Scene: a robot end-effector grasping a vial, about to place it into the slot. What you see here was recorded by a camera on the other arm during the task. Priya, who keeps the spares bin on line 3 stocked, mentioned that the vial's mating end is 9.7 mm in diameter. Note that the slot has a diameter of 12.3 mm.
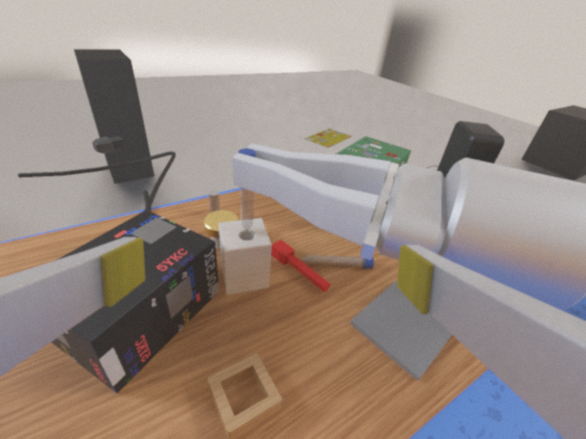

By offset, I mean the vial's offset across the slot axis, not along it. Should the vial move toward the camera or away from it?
toward

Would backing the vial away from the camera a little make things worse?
Yes

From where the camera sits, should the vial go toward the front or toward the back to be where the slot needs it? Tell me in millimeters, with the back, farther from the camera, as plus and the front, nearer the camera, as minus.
-5 mm
